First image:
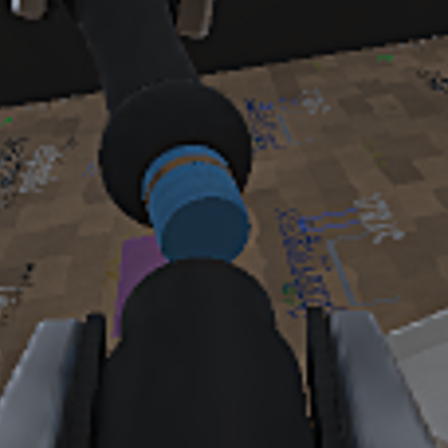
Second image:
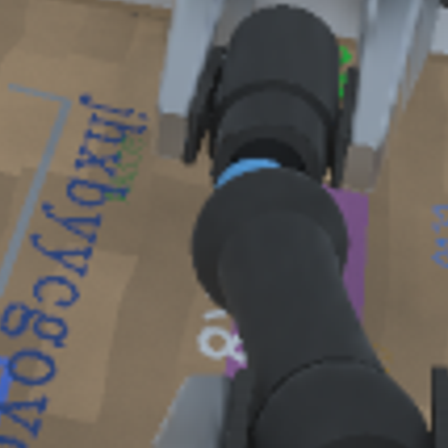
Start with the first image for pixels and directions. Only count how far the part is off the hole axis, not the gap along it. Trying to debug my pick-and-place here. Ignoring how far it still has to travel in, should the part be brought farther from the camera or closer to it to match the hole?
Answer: Farther
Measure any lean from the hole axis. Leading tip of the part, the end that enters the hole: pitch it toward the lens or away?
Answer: Toward the lens
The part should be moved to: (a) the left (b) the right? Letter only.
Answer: a
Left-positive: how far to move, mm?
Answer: 1.4 mm
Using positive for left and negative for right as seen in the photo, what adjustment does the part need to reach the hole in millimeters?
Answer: +1.4 mm
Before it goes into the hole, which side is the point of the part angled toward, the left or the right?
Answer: It's angled toward the right.
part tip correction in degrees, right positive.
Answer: -10
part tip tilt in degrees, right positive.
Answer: 10
